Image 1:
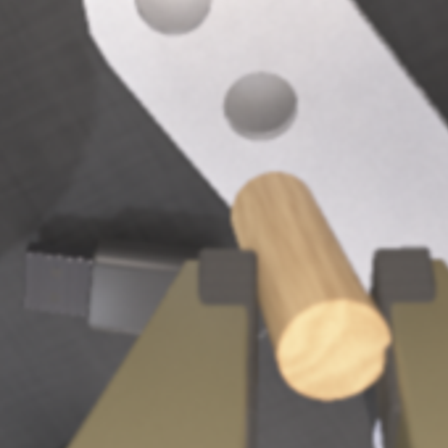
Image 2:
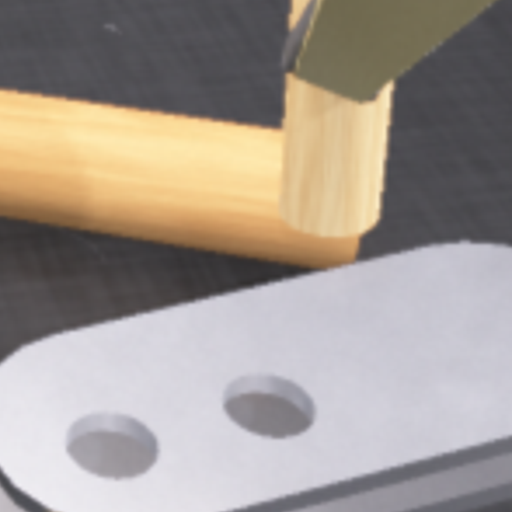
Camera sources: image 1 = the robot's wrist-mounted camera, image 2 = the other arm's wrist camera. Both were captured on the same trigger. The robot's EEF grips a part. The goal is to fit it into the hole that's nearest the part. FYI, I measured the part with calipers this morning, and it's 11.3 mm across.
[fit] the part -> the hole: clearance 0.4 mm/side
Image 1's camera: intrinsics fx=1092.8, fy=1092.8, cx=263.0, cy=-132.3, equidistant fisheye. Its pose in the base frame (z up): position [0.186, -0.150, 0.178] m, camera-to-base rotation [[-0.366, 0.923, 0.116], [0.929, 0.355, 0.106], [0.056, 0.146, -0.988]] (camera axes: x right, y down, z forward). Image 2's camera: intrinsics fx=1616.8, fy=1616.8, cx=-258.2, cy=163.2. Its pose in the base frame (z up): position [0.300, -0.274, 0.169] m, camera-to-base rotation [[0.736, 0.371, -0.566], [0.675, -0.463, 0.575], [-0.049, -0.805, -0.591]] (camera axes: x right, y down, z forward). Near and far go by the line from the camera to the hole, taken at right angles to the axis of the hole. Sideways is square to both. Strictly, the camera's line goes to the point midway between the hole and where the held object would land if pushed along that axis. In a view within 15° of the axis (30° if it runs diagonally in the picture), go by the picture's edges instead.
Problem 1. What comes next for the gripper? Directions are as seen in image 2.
Swing the part's tail end 6 degrees to the right and 5 degrees toward the viewer, pivoting on its tip. Shift the part 2.3 mm to the left. Then guide it straight in.
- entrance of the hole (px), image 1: (260, 106)
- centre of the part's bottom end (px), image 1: (273, 211)
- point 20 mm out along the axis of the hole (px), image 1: (268, 156)
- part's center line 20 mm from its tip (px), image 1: (299, 271)
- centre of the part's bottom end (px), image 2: (327, 211)
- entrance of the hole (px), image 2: (268, 405)
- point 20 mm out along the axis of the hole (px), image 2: (291, 290)
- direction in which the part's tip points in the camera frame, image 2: [0.11, 0.86, 0.49]
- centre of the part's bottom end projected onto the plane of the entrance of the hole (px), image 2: (286, 409)
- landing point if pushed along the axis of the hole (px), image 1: (260, 119)
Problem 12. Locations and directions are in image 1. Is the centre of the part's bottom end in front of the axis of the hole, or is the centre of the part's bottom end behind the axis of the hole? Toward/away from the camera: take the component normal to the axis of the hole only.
behind
